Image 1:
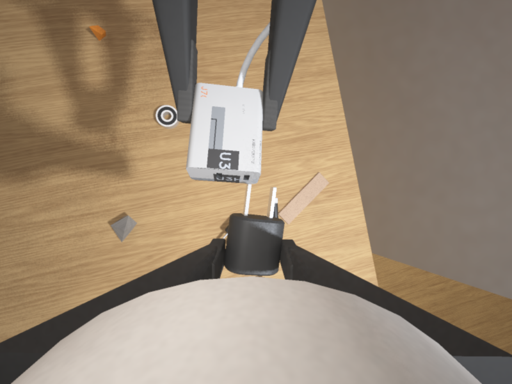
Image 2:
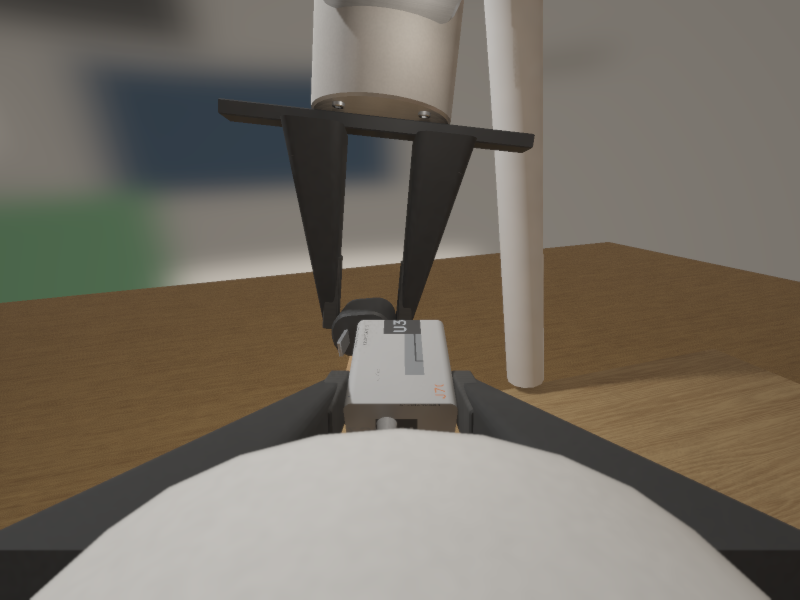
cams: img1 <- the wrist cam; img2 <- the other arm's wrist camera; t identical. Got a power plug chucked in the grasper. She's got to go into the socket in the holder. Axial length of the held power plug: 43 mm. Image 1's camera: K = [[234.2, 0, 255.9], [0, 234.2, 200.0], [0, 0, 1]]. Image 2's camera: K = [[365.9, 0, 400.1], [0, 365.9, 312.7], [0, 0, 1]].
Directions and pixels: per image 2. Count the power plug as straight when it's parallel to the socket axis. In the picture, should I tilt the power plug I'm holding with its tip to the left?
No

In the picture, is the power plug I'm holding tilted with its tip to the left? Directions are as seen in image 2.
Yes

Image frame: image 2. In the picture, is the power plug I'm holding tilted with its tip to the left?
Yes

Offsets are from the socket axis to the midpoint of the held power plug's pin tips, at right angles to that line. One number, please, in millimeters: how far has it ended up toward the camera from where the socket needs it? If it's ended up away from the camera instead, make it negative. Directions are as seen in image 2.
-8.1 mm

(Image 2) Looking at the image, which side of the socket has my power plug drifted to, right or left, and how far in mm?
Left, 13.5 mm

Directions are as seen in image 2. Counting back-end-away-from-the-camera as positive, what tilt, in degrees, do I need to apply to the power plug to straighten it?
-16 degrees

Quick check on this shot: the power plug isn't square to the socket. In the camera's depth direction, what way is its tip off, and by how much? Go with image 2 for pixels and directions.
Toward the camera, 16°
